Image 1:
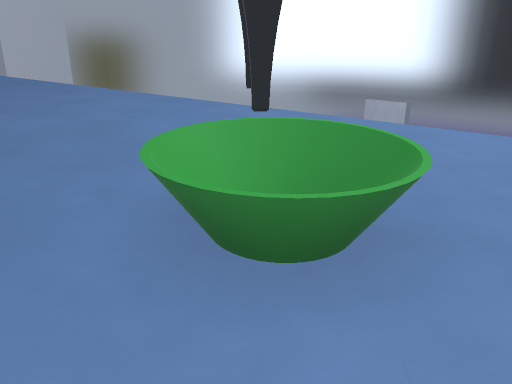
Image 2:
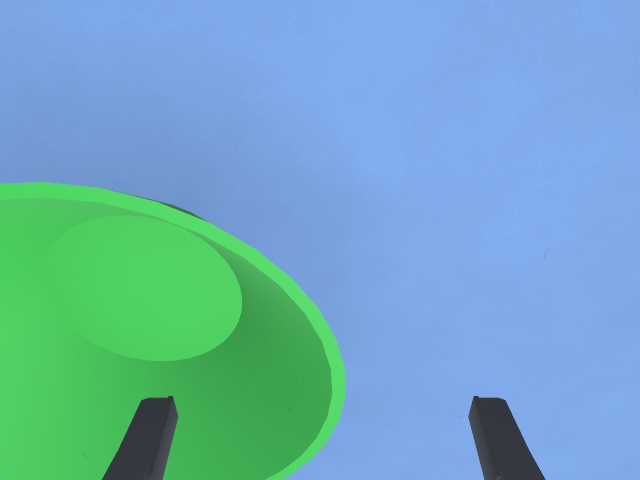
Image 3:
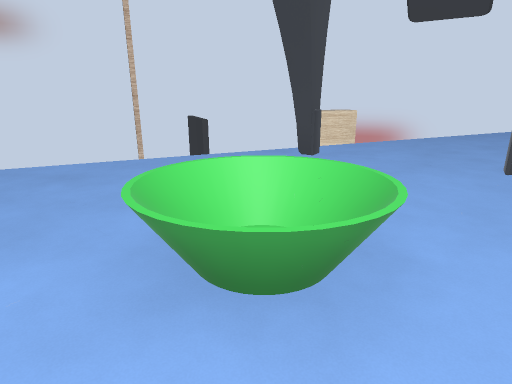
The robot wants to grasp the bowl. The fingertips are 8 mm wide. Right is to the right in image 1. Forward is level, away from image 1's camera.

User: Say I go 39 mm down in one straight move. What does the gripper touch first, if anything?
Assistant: Nothing
